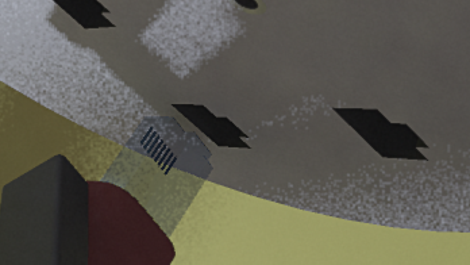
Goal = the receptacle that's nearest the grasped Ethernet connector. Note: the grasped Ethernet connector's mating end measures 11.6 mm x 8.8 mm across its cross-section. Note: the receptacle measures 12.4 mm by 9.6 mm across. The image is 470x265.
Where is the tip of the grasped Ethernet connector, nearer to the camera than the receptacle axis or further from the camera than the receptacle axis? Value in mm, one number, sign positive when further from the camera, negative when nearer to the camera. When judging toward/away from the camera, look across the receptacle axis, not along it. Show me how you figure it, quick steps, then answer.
Tip at (179, 140), receptacle at (210, 126)
Gap along the axis ≈ 3.2 mm
Pushed straight in, it lands at (187, 123)
Its miss has a component of 7.7 px further from the camera
Scale that way ≈ 2.23 px/mm
Offset = 7.7 / 2.23 = 3.5 mm
Final answer: +3.5

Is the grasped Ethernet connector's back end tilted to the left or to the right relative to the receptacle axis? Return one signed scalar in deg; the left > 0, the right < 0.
+8

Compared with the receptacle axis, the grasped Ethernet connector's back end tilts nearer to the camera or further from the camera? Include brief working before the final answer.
If it were straight, the grasped Ethernet connector would be seen about 71° from end-on
It's seen about 65° from end-on
Its back end leans 71 - 65 = 6° nearer to the camera, so its tip points further from the camera
Final answer: nearer
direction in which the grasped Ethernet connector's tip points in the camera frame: [0.55, -0.63, 0.54]
